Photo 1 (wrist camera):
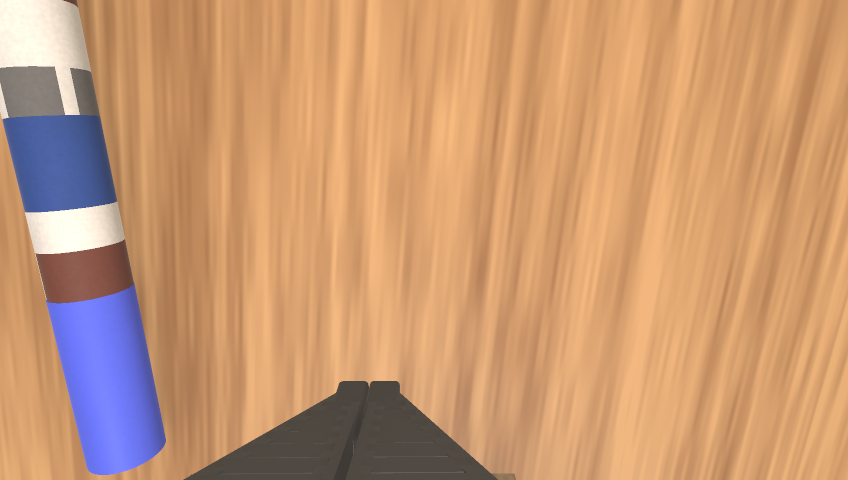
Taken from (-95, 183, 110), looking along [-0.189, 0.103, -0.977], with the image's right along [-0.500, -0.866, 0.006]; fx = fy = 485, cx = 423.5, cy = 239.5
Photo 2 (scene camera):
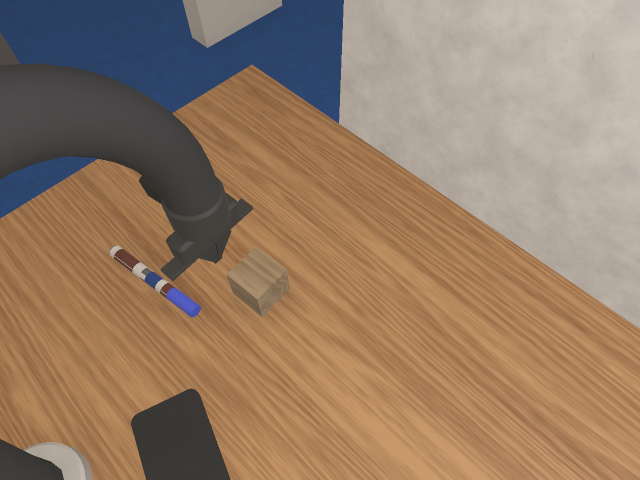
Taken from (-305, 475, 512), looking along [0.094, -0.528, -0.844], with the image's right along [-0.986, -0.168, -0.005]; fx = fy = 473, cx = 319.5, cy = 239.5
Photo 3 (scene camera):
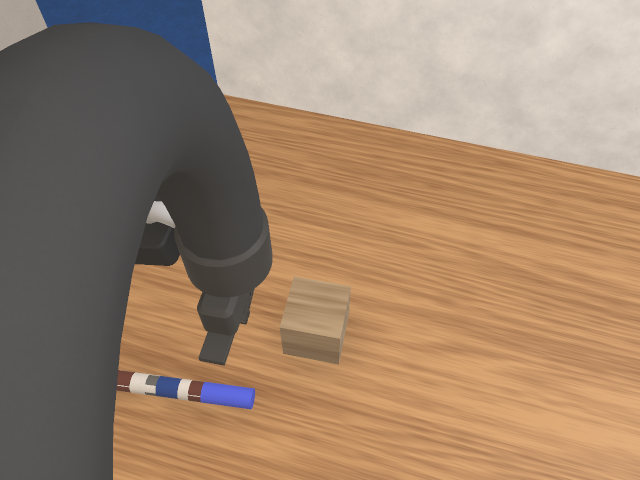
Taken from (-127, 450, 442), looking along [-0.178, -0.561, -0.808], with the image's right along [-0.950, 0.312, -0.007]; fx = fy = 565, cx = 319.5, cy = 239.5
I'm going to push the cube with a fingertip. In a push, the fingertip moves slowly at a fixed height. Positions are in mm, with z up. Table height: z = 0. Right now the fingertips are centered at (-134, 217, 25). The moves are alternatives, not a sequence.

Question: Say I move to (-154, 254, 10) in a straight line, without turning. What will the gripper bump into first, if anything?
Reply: The cube

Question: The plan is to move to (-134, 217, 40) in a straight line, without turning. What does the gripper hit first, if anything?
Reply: Nothing

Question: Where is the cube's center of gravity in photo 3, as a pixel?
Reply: (316, 320)

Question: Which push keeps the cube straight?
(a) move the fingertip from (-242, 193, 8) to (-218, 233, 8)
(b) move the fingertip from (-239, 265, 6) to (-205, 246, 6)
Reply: (b)

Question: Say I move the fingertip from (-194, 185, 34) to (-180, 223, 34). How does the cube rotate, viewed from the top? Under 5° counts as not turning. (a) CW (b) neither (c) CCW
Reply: c

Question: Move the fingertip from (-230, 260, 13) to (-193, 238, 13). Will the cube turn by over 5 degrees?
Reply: No

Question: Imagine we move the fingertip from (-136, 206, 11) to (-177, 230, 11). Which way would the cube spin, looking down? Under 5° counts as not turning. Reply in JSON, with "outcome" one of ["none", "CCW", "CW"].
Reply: {"outcome": "none"}

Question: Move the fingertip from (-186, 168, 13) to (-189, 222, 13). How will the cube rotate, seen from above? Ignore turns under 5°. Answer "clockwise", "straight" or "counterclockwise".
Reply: counterclockwise

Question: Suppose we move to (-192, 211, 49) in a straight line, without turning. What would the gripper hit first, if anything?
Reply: The cube
